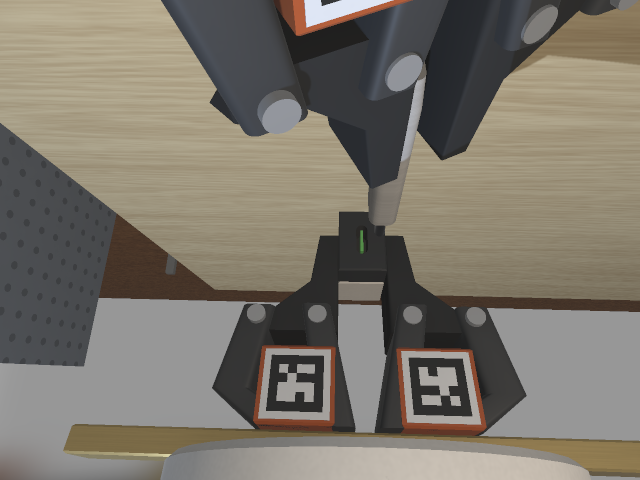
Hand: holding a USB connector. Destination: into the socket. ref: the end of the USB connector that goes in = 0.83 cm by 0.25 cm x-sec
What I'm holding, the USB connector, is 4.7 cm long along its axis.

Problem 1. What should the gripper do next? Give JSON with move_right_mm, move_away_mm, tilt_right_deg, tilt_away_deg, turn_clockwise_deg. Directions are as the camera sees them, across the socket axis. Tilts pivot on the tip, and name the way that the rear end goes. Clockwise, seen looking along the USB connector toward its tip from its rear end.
{"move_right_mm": -3.9, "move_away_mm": -0.8, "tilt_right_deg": 0, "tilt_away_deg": 0, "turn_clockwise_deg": 0}

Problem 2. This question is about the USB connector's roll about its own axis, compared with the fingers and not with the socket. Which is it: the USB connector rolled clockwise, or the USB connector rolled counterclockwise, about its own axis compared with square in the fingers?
Clockwise
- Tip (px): (378, 223)
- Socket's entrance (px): (362, 239)
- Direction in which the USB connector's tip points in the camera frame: [0.04, 0.49, 0.87]

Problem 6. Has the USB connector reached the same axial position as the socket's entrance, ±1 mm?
No
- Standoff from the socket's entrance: 8.2 mm
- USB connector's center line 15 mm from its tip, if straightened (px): (384, 187)
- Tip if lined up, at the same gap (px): (363, 223)
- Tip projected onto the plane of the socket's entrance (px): (376, 238)
